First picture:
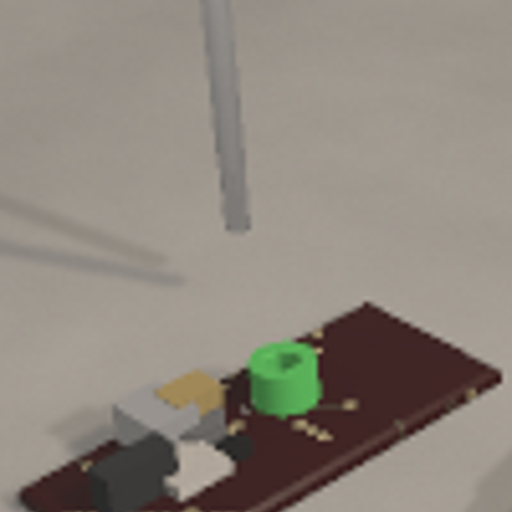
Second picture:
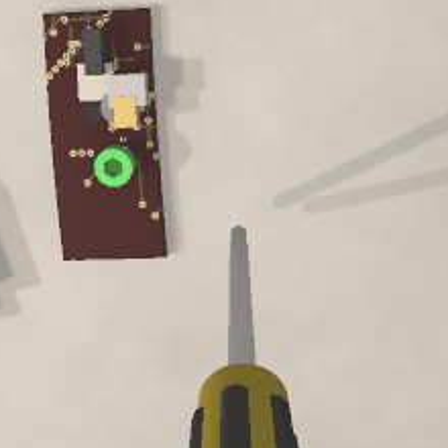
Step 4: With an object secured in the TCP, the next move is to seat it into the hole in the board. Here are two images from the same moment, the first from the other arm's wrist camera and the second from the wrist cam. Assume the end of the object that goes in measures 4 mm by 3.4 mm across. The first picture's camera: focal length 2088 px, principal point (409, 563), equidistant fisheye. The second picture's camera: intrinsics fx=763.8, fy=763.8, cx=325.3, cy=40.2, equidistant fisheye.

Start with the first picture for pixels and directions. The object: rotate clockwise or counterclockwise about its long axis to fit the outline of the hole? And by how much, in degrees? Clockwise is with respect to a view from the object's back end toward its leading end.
Unclear from this view: somewhere between 16° clockwise and 14° counterclockwise. A closer look or another angle would help.
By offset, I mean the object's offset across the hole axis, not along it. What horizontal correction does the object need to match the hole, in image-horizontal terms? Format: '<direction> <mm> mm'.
right 4.3 mm
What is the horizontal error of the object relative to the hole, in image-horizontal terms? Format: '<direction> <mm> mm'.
left 4.3 mm
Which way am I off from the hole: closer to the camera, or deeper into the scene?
Deeper into the scene.
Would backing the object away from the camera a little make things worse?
Yes
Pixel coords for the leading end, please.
(237, 228)
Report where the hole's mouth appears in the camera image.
(282, 360)
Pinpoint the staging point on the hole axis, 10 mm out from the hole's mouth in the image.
(276, 294)
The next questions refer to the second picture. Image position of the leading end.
(238, 232)
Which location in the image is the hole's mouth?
(113, 168)
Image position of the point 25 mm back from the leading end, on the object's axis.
(239, 266)
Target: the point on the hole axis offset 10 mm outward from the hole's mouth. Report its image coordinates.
(106, 176)
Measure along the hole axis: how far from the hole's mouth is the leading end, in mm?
2.2 mm
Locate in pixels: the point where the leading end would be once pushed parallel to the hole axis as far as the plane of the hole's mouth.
(238, 230)
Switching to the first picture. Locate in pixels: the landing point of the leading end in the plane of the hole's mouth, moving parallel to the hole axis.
(239, 241)
